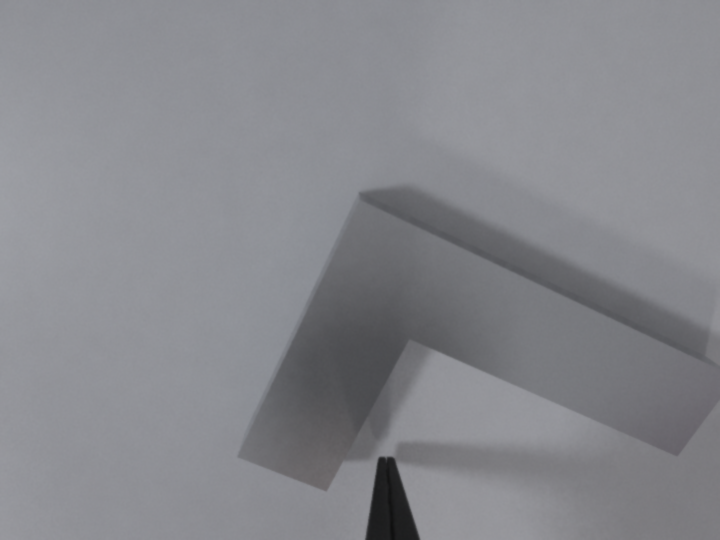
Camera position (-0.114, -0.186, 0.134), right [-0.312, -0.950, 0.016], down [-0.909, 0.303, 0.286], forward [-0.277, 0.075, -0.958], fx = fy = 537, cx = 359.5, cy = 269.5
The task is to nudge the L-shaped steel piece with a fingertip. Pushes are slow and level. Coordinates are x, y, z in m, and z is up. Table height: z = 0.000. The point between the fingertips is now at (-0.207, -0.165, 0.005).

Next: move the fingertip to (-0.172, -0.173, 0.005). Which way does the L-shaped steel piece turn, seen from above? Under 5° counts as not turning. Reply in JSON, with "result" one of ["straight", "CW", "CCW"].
{"result": "CW"}

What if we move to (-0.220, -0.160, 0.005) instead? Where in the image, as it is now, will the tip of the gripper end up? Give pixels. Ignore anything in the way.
(385, 505)

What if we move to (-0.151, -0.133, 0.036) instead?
(161, 382)

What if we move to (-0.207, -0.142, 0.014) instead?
(308, 508)
